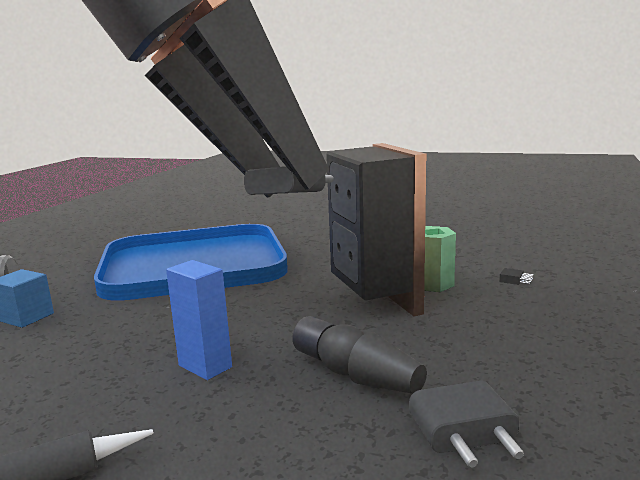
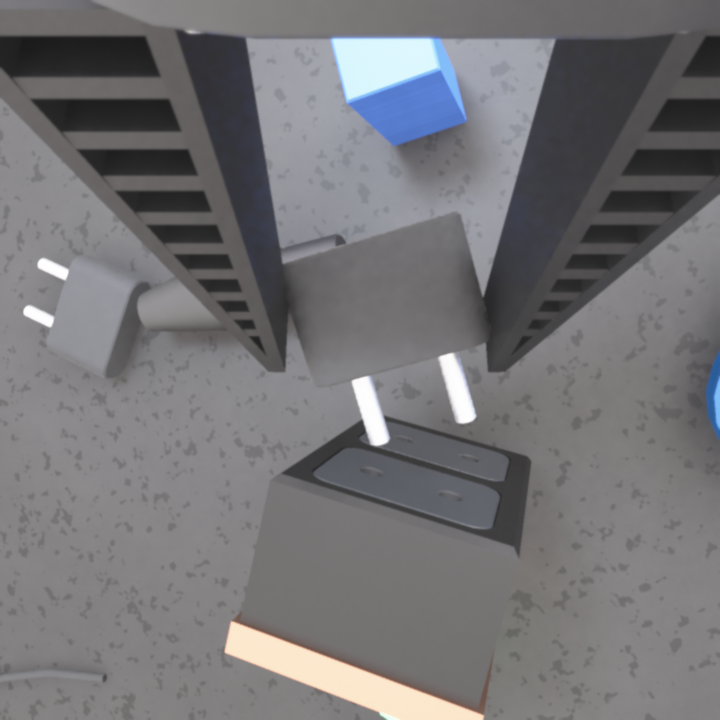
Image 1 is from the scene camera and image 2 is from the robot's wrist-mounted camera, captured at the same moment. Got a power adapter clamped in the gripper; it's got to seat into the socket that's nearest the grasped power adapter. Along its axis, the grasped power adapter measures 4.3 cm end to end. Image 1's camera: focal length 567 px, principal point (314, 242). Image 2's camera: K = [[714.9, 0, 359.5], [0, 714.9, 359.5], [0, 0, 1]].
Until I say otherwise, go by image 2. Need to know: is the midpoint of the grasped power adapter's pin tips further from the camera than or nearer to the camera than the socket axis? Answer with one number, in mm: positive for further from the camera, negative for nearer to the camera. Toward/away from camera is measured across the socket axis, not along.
-9

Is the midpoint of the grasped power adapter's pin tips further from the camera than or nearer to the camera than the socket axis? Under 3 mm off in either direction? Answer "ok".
nearer

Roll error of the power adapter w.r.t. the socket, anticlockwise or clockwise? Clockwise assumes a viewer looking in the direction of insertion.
anticlockwise

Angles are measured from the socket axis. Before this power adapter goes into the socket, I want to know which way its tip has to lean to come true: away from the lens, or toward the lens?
Toward the lens

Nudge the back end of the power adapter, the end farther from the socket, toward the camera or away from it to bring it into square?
Away from it

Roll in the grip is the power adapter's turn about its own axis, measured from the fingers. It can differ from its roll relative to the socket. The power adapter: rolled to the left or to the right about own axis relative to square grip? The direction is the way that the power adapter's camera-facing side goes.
left

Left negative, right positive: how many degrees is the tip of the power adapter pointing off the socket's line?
29°

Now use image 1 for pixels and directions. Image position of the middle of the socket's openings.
(342, 191)

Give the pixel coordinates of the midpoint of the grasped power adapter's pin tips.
(319, 179)

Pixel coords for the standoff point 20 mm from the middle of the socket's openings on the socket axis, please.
(311, 195)

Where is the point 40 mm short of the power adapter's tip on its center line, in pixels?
(270, 181)

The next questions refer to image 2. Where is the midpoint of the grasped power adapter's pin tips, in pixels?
(423, 432)

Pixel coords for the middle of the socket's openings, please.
(410, 483)

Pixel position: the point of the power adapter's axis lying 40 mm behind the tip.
(370, 251)

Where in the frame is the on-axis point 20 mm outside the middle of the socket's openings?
(431, 400)

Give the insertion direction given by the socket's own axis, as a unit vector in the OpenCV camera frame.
[-0.22, 0.96, 0.15]

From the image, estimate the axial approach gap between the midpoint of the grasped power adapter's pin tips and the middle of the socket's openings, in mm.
14 mm

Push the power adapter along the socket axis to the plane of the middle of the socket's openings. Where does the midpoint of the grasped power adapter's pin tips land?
(407, 495)

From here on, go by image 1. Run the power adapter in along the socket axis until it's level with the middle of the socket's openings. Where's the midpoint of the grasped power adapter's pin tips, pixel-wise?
(341, 177)

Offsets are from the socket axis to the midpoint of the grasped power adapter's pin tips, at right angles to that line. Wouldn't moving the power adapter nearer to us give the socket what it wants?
No
